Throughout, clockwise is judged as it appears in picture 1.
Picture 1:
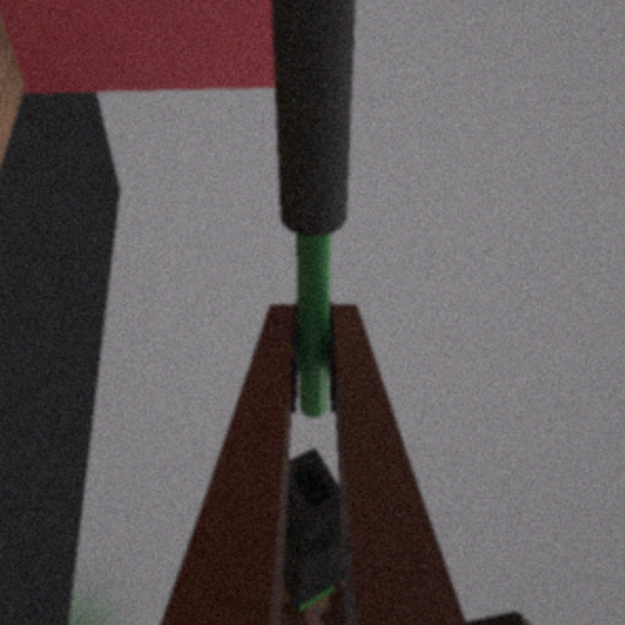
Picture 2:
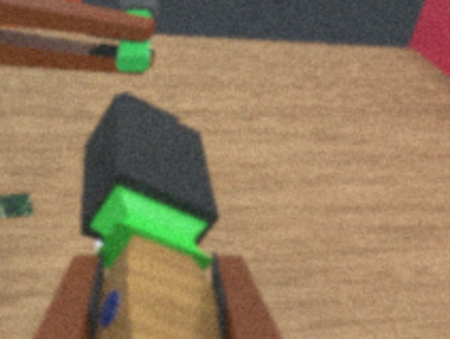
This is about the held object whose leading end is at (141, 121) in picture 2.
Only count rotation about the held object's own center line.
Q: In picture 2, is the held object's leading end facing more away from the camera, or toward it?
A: away
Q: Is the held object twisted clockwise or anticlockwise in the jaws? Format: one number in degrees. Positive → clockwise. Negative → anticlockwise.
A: -30
